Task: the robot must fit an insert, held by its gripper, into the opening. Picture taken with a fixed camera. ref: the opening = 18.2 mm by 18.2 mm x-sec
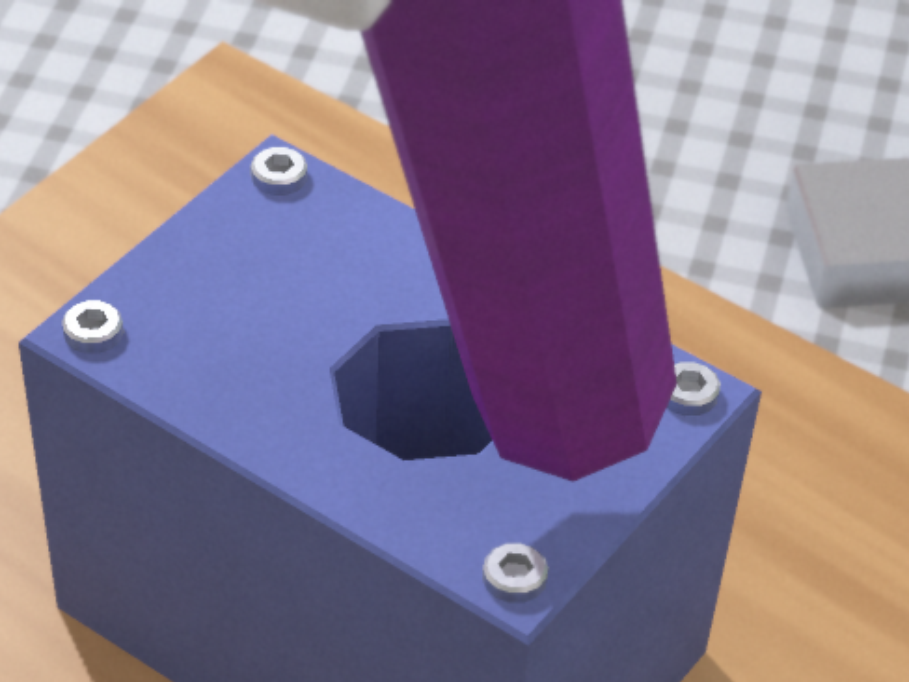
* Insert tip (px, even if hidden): [574, 392]
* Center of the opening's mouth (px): [427, 388]
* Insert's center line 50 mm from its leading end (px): [501, 70]
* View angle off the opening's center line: 44.2 degrees
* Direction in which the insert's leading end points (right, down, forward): [0.18, 0.37, 0.91]
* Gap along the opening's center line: 11.6 mm
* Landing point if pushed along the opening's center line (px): [564, 474]
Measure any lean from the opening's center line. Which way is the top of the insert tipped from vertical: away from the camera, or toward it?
toward
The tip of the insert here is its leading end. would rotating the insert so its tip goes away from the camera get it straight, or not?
no
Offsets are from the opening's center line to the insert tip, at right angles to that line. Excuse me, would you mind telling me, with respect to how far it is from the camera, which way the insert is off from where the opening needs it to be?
Too near the camera
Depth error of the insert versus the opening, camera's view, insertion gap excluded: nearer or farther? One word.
nearer
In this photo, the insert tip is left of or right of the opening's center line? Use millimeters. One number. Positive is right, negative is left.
14.3
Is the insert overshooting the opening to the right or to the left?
right
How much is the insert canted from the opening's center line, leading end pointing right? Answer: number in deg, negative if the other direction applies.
10.3
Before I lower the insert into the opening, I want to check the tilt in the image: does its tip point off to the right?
Yes
